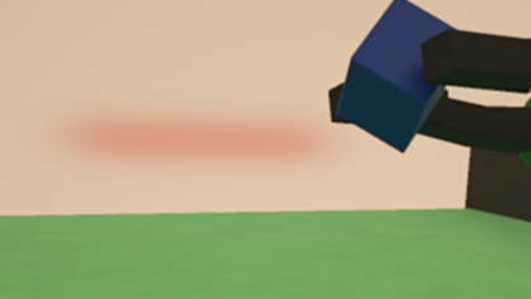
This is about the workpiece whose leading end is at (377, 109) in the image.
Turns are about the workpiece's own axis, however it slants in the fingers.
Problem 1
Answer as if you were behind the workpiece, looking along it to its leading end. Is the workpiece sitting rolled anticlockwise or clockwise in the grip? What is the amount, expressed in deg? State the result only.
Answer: Clockwise, 32°
